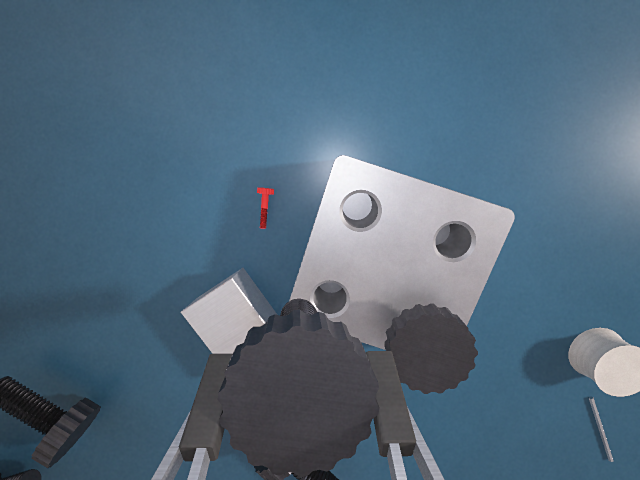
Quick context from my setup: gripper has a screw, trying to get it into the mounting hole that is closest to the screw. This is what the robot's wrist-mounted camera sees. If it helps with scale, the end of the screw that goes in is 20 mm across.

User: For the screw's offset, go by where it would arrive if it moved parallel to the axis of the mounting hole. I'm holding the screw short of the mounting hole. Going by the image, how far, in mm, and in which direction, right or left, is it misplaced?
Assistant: 15.6 mm, left
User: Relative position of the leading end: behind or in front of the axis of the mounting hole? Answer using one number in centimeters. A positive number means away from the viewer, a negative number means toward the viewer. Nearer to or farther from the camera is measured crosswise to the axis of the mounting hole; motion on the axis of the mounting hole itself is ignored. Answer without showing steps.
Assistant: -0.33
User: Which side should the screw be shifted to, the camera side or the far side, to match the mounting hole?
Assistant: The far side, 3.3 mm.
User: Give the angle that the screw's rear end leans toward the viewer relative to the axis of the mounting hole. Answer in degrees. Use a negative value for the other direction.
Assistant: 5
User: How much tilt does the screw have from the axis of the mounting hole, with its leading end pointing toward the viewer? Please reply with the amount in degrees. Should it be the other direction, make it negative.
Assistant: -5
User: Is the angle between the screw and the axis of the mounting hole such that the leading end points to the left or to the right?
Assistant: Left
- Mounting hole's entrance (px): [329, 299]
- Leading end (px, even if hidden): [299, 316]
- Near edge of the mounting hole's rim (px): [332, 283]
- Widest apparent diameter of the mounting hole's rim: 34 px
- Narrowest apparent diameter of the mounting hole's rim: 32 px
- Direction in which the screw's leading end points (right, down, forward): [-0.07, -0.12, 0.99]
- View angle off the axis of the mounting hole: 21°
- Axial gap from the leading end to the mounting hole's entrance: 3.97 cm
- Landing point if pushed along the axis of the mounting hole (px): [306, 290]
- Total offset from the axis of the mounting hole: 1.60 cm
